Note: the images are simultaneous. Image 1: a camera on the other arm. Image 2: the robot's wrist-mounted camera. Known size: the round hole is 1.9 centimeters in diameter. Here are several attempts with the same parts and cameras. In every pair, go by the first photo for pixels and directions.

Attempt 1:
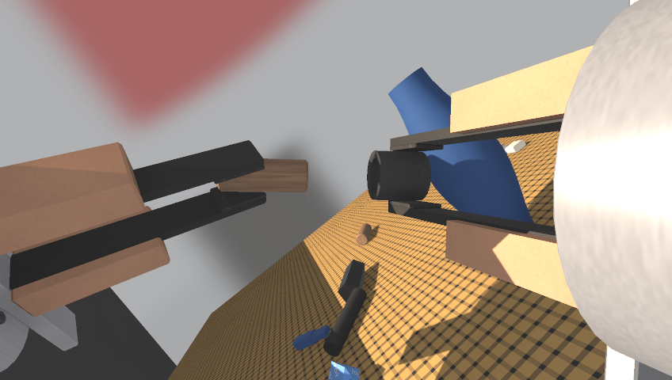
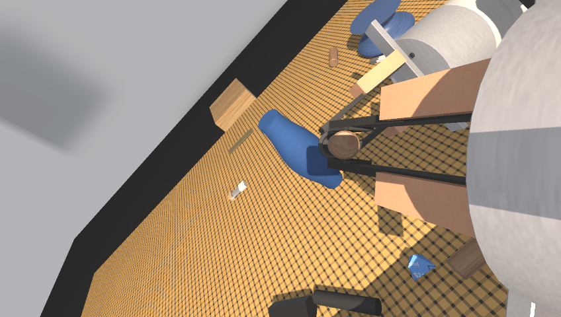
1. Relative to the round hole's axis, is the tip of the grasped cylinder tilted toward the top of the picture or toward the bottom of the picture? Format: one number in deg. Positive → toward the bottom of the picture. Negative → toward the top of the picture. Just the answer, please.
0
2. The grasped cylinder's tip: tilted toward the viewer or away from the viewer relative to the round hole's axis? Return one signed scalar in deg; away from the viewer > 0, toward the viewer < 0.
-1
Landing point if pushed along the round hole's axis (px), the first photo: (373, 177)
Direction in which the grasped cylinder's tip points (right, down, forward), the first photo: [0.99, 0.02, 0.14]

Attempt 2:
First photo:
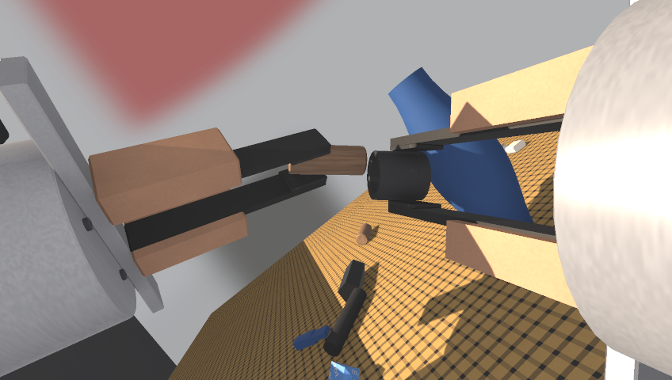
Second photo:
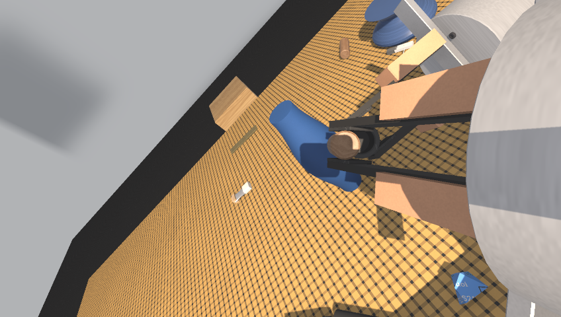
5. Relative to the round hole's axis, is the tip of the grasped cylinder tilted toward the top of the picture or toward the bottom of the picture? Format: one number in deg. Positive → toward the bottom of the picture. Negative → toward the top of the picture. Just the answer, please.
0
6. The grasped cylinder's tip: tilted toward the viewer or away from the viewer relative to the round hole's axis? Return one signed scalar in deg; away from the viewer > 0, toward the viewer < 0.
0
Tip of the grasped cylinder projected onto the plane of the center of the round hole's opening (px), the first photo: (366, 160)
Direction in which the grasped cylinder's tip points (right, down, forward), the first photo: [0.99, 0.01, 0.16]
